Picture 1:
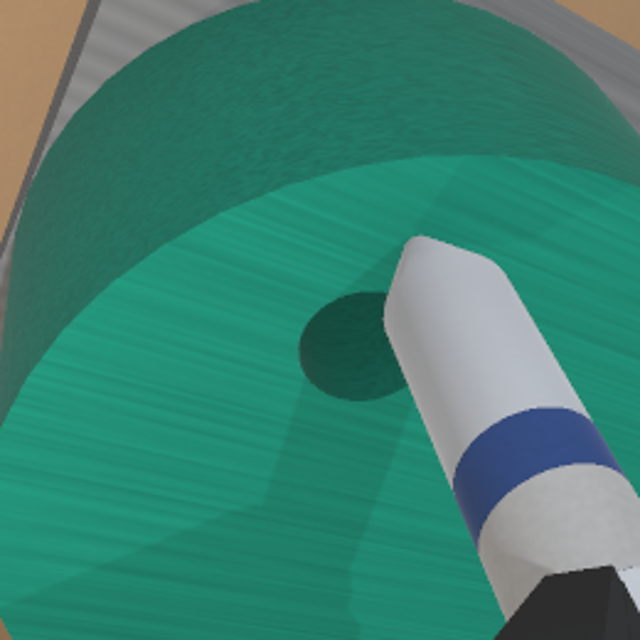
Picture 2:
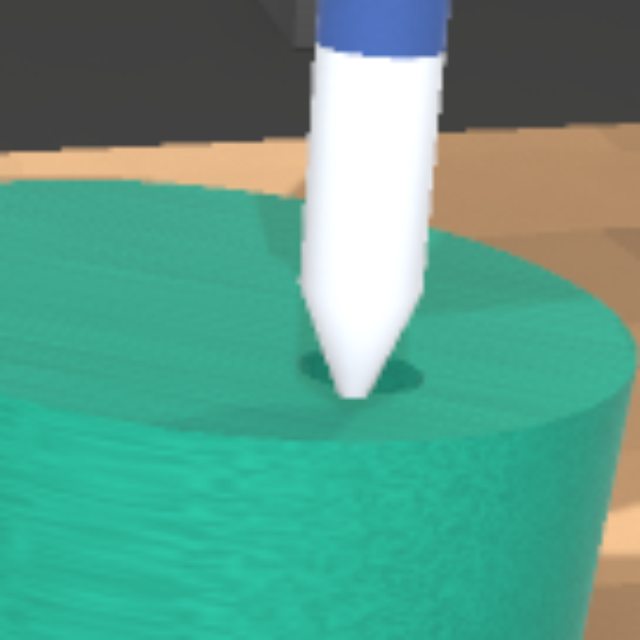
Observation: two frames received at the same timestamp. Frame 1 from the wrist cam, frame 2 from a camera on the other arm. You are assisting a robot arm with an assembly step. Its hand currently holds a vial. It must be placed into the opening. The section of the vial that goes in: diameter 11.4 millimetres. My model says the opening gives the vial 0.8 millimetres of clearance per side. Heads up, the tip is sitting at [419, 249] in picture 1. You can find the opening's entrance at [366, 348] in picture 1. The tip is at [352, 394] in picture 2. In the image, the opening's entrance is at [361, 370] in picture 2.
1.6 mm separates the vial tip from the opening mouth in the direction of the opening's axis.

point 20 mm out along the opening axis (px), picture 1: [406, 479]
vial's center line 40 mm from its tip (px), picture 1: [570, 550]
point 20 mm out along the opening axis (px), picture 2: [388, 168]
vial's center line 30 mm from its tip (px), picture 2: [378, 64]
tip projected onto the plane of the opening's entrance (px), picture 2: [350, 410]
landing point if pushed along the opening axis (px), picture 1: [415, 240]

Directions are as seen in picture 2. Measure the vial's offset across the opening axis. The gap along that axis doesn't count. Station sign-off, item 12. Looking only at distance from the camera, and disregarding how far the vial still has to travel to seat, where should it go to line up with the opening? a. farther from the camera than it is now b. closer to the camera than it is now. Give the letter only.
a

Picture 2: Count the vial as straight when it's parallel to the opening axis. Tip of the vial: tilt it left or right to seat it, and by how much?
Left by 3°

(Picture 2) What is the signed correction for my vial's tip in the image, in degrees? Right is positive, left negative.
-3°
